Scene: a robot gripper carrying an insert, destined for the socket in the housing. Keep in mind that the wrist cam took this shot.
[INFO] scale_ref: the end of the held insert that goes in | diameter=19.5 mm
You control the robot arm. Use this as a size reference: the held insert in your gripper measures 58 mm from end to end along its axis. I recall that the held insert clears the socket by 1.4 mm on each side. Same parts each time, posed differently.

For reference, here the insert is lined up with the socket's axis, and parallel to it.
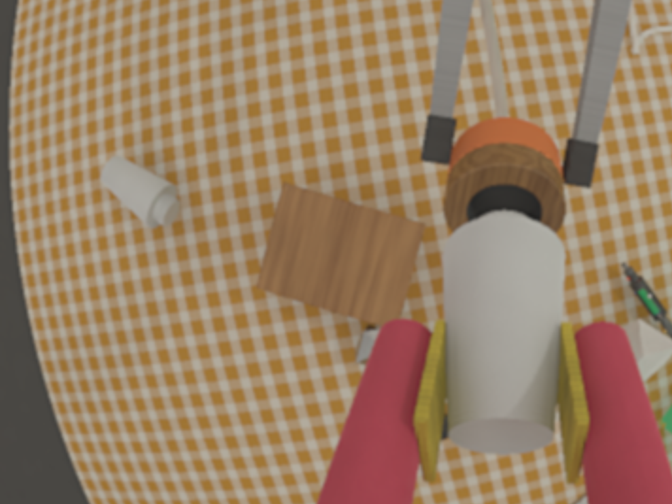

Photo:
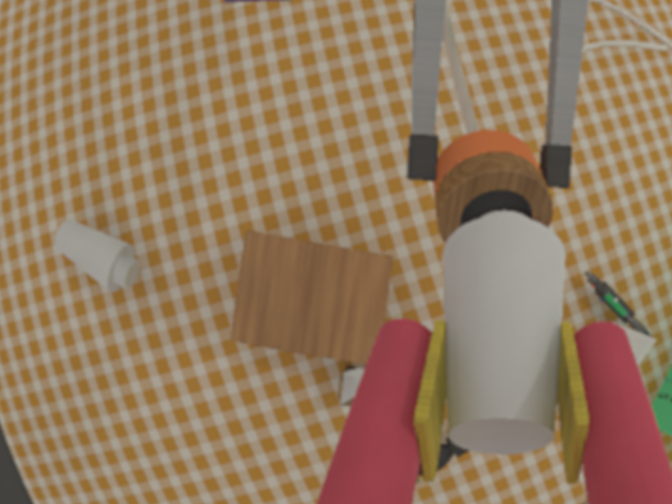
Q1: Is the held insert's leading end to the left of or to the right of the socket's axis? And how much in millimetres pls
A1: right, 1.0 mm
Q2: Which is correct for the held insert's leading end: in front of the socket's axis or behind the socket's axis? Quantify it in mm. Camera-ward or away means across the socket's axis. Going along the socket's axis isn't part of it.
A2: in front, 4.7 mm
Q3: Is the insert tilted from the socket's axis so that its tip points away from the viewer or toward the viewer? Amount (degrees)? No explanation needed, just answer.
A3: toward, 2°
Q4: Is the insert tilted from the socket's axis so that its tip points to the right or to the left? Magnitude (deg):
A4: right, 11°
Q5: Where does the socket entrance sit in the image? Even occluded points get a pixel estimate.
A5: [496, 219]
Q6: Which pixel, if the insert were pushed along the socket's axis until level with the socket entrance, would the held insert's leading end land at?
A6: [496, 206]

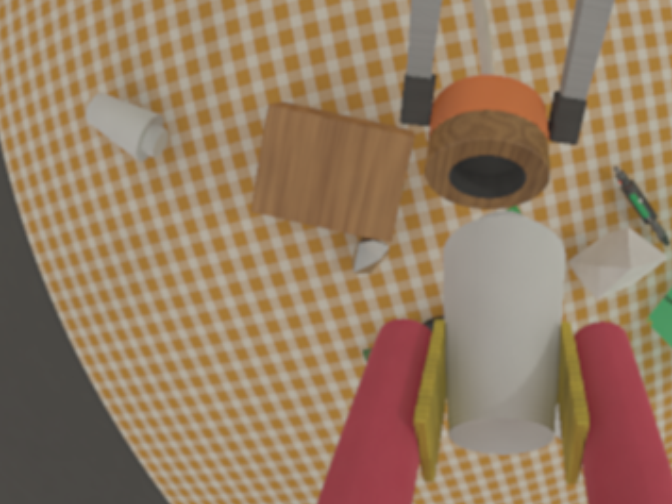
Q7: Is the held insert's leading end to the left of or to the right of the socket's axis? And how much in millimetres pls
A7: right, 4.9 mm
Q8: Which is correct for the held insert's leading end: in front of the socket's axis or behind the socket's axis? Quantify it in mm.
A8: behind, 5.0 mm
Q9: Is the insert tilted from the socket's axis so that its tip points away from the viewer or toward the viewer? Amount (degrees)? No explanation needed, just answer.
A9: away, 17°
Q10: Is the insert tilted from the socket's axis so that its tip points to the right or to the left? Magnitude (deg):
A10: right, 1°
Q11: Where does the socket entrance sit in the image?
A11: [487, 178]
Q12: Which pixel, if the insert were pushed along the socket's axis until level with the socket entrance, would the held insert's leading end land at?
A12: [504, 188]

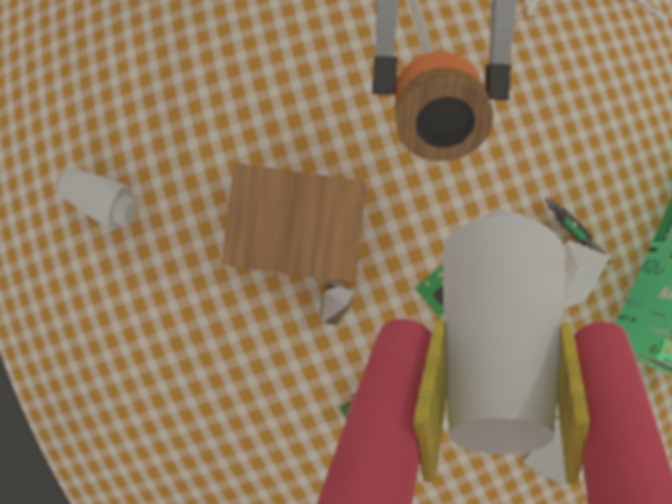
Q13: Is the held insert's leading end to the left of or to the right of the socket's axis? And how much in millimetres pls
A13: right, 8.5 mm
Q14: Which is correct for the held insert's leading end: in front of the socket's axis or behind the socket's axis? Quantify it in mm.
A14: behind, 1.7 mm
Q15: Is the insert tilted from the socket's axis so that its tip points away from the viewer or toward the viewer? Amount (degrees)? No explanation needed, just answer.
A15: away, 3°
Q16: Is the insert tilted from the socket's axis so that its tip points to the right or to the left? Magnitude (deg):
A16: right, 13°
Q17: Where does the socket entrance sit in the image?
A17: [445, 123]
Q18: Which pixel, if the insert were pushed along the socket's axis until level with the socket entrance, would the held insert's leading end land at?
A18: [469, 120]

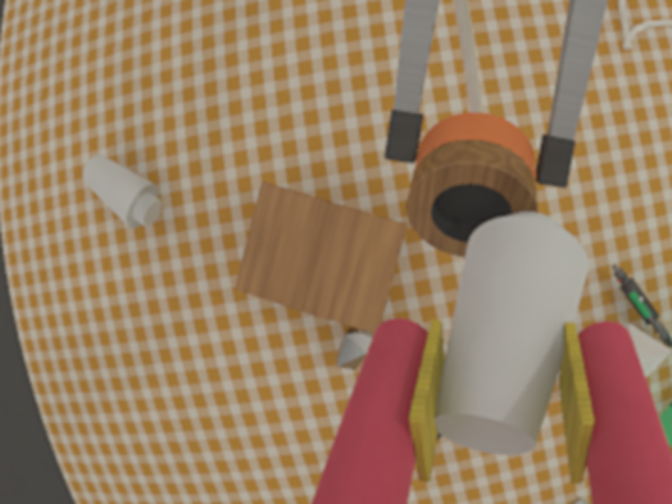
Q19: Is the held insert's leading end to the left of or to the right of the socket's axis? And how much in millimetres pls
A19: right, 16.7 mm
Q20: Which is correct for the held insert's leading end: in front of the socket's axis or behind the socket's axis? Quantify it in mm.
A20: behind, 6.0 mm
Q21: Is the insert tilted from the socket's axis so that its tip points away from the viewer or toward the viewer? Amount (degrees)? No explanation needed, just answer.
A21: 0°
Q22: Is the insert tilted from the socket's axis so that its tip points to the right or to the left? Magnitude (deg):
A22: right, 11°
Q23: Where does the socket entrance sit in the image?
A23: [471, 215]
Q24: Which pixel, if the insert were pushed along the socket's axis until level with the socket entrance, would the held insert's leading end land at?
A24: [532, 231]

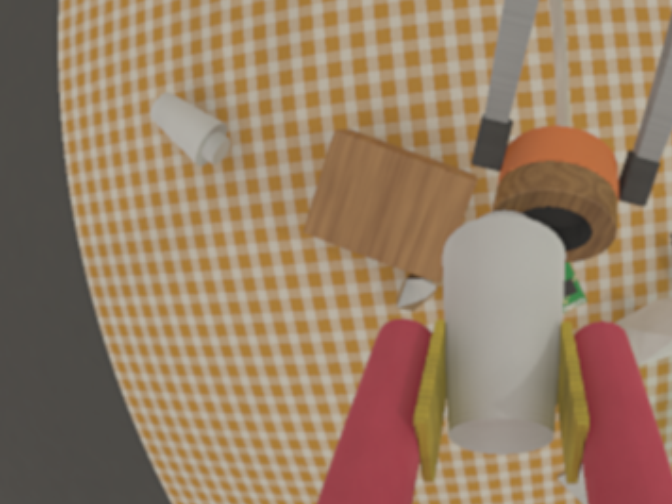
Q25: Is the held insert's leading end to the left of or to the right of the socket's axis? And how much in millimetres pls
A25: left, 13.1 mm
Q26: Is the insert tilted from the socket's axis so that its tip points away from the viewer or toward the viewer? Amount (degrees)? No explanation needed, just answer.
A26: away, 11°
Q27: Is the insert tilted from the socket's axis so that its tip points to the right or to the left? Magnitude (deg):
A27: left, 8°
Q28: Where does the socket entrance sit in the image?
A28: [552, 230]
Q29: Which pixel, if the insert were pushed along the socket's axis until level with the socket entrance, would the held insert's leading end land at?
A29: [506, 223]

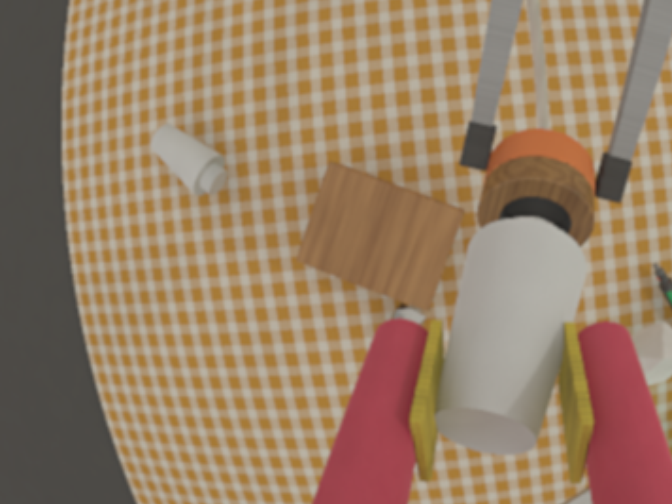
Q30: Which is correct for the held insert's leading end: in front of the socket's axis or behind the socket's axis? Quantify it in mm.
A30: in front, 4.9 mm
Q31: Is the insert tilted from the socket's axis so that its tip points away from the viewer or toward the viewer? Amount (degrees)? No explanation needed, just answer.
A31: away, 6°
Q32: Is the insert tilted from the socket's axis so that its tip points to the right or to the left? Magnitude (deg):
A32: right, 4°
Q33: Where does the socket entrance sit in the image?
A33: [535, 222]
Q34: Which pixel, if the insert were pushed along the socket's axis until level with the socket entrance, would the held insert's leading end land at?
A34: [535, 211]
